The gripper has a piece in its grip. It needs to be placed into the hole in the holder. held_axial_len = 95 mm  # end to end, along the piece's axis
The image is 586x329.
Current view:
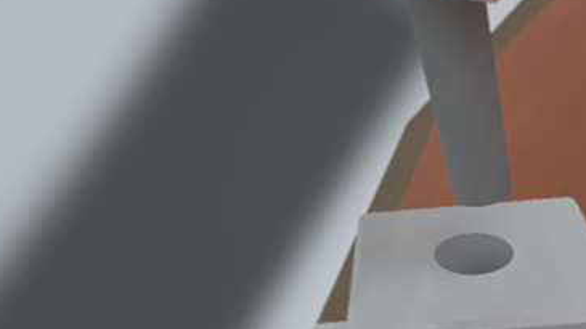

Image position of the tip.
(483, 193)
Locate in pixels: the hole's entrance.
(473, 252)
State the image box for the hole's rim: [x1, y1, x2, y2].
[433, 233, 513, 275]
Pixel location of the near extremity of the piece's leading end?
(483, 206)
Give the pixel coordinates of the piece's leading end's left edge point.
(454, 197)
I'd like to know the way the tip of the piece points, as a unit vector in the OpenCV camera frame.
[0.21, 0.88, 0.44]
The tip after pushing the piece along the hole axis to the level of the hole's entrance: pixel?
(485, 265)
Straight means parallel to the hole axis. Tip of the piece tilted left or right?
Right
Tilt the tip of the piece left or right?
Left
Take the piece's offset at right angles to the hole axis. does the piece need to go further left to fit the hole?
yes
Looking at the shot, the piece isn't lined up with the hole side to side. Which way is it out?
Right
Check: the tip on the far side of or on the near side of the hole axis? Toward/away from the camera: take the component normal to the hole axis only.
near side
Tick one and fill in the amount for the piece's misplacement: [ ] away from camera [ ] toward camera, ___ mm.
Toward camera, 4 mm
